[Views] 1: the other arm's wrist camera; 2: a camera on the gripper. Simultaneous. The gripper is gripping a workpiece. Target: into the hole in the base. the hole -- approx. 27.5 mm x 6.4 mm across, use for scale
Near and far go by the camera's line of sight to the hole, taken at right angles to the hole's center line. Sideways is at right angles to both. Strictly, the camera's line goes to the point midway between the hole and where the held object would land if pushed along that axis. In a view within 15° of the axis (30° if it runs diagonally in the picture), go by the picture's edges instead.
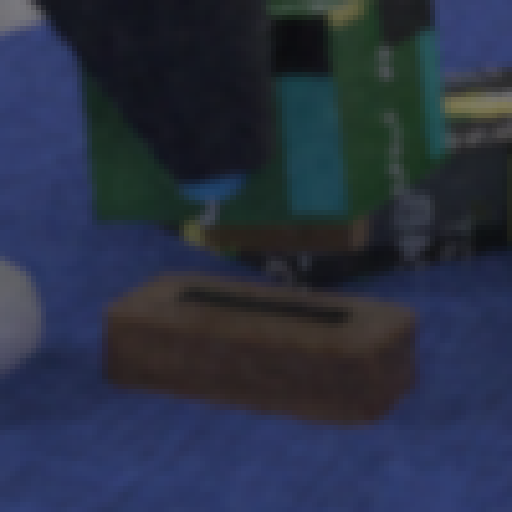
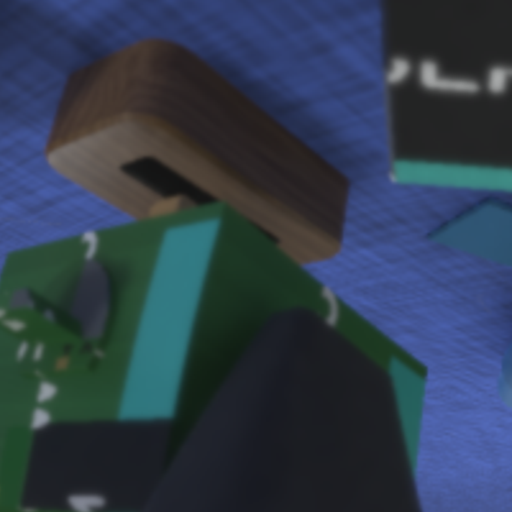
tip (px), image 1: [283, 245]
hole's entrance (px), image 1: [263, 305]
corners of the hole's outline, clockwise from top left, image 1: [174, 299], [193, 287], [354, 311], [338, 324]
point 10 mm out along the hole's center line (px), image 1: [264, 241]
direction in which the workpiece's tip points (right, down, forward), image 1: [0.10, 0.99, 0.05]
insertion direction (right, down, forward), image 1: [-0.01, 1.00, 0.07]
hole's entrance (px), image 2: [203, 206]
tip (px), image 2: [231, 249]
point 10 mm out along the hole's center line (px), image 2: [191, 276]
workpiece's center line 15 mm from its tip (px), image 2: [205, 358]
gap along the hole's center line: 0.0074 m
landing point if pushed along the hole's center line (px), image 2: [241, 196]
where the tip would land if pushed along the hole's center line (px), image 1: [283, 292]

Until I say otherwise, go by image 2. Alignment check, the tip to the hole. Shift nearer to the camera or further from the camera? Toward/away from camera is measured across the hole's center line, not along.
further

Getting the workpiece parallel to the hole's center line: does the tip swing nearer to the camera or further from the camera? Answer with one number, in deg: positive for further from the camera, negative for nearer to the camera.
-3

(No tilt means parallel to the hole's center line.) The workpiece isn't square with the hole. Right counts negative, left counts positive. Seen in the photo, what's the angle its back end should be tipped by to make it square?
-6°

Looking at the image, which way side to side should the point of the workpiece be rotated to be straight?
Left

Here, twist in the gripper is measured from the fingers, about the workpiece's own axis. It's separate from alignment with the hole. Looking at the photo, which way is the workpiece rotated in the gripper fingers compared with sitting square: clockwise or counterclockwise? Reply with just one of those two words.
clockwise

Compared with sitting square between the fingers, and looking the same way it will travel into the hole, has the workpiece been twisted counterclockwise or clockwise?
clockwise

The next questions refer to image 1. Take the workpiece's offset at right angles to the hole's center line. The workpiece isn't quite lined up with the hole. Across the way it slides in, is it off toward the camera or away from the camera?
away

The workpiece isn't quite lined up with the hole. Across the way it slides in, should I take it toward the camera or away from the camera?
toward
